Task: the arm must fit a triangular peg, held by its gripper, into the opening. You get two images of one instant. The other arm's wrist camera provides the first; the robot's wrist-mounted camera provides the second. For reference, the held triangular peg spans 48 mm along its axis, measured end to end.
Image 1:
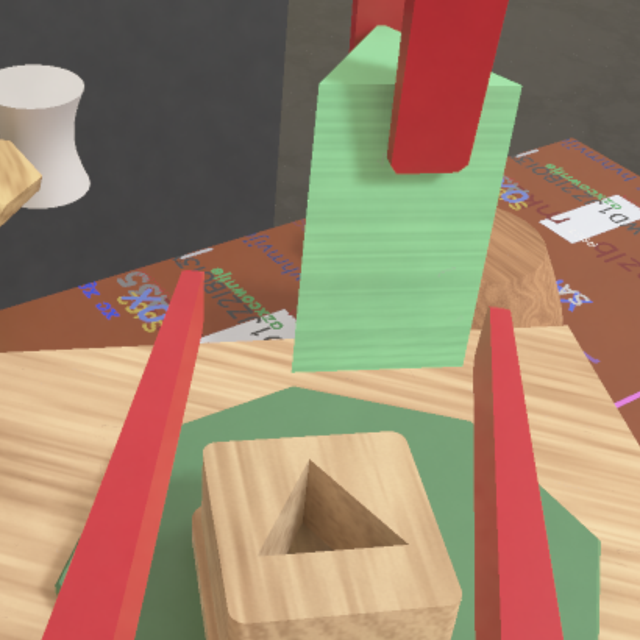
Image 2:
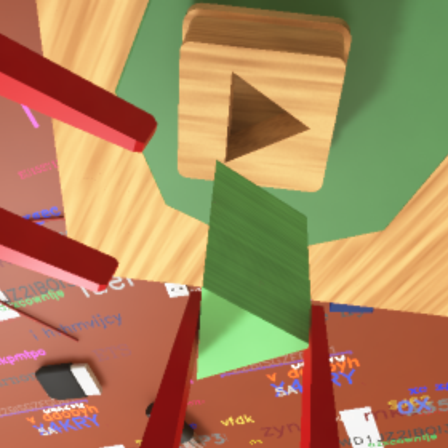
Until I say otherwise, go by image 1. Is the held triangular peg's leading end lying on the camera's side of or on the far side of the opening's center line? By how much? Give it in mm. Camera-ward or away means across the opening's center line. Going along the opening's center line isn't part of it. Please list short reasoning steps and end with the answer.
Image 1: tip at [366, 341], opening at [325, 518]
Image 2: tip at [244, 211], opening at [255, 122]
Let g be the gap along the axis, d the offset away from image 1's camera, and s the offset to the right in image 1
s ≈ 3.2 mm
In image 1 it looks 30.5 mm out along the axis: 0.7 g + 0.71 d - 0.01 s = 30.5
In image 2 it looks 0.4 mm across the axis (right is positive): 0.97 d - 0.26 s = 0.4
Solving: g = 42.3 mm, d = 1.3 mm
Answer: 1.3 mm to the far side
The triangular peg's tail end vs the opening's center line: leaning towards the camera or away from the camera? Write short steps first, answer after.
If it were straight, the triangular peg would be seen about 54° from end-on
It's seen about 57° from end-on
Its tail end leans 57 - 54 = 3° away from the camera, so its tip points towards the camera
Answer: Away
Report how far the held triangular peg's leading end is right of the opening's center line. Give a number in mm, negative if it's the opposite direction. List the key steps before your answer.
Tip at [366, 341], opening at [325, 518]
Gap along the axis ≈ 42.2 mm
Pushed straight in, it lands at [342, 515]
Its miss has a component of 16.6 px right
Scale that way ≈ 5.18 px/mm
Offset = 16.6 / 5.18 = 3.2 mm
Answer: 3.2
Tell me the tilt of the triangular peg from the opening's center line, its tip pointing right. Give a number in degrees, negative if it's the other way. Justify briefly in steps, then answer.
Tip at [366, 341]
20 mm back along its center line: [382, 235]
If it were straight, that would be at [381, 238]
The difference has a component of 0.5 px right
At about 6.37 px/mm, that's 0.5 / 6.37 = 0.1 mm
Its tail end leans asin(0.1 / 20) = 0° that way
Answer: 0
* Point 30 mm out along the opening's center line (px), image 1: [340, 398]
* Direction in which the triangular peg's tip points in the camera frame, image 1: [-0.07, 0.79, 0.61]
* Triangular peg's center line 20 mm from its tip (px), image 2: [241, 259]
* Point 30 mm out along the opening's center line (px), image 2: [247, 174]
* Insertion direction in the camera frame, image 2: [0.11, -0.74, 0.67]
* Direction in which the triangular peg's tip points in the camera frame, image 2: [0.06, -0.76, 0.65]
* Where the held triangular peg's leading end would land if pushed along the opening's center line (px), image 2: [255, 133]
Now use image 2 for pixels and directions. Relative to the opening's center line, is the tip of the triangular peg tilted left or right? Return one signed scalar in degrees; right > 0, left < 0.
-3
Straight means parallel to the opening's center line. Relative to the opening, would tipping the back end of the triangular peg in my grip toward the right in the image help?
No
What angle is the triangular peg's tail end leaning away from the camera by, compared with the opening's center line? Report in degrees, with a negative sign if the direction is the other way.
1
